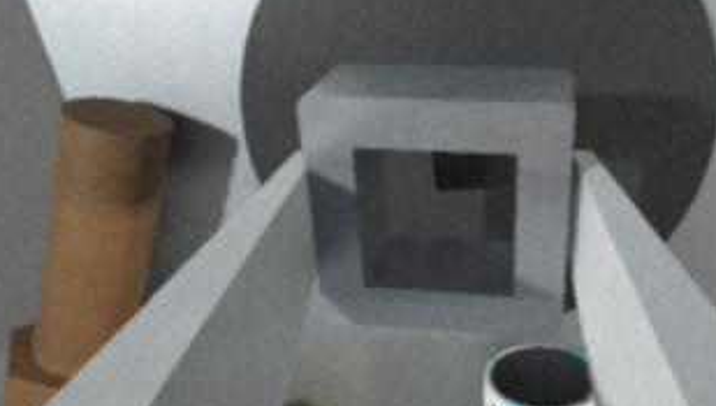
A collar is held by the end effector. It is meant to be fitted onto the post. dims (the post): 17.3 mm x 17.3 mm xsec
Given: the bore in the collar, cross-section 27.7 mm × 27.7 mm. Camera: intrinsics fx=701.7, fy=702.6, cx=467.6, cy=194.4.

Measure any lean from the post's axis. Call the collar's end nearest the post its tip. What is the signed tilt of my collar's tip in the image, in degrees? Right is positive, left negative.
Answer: 5°

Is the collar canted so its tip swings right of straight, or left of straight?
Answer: Right

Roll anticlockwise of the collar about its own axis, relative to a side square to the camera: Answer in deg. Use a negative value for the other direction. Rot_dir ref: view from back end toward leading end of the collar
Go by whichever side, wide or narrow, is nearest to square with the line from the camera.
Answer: 19

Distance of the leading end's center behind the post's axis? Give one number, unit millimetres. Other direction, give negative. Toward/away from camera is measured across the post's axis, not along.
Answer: 1.2

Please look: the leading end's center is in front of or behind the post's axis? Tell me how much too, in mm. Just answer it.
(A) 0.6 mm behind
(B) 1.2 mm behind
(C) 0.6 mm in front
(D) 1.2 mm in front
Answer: B

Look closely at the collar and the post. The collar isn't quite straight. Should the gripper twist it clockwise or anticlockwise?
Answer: anticlockwise

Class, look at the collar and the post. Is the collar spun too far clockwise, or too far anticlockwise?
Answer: clockwise

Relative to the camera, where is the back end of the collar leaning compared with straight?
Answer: Away from the camera

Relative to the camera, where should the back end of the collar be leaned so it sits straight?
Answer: Toward the camera

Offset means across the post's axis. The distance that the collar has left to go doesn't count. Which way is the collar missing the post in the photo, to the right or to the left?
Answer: It's missing it to the left.

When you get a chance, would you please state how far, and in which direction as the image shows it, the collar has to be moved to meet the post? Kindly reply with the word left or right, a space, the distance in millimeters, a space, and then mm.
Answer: right 3.0 mm

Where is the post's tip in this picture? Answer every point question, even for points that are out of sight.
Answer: (471, 152)

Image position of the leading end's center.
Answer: (452, 177)

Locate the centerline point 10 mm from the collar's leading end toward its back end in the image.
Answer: (444, 200)

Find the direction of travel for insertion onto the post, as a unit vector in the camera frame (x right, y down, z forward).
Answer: [0.04, -0.35, 0.94]

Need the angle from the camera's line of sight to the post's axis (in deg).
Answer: 17°

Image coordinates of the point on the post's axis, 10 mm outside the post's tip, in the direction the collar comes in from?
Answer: (469, 166)

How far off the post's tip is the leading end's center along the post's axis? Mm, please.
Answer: 15.0 mm

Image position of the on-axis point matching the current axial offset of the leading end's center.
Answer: (468, 174)

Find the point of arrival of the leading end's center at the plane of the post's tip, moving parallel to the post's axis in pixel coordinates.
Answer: (456, 155)

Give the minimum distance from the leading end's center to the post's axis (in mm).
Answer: 3.2 mm
